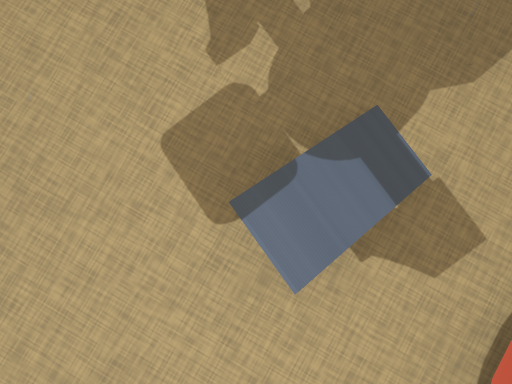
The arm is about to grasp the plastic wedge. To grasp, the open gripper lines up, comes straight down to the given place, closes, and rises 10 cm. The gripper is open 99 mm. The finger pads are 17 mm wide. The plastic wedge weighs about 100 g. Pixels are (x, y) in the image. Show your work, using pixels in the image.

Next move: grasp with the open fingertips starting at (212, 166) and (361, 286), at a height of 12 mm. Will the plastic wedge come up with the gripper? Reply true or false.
Way in: clear.
The fingers overlap it by 31 mm from their tips.
Width at the pads: 55 mm
Once gripped, the pads press on it about 15° from head-on.
Weight: about 100 g
Center of mass: (315, 204), 20 mm horizontally from the middle of where it's gripped
The pads can hold that.
Answer: true
